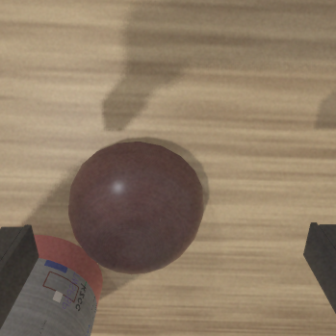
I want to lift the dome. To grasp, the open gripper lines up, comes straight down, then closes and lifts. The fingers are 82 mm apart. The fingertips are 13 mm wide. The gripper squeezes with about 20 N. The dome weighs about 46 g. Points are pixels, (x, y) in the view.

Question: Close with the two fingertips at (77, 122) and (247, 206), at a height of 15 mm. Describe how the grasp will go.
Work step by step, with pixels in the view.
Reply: Way in: clear.
The fingers overlap it by 6 mm from their tips.
They meet a corner or a slope.
That's too steep for friction to hold.
Answer: It slips out as the fingers close.
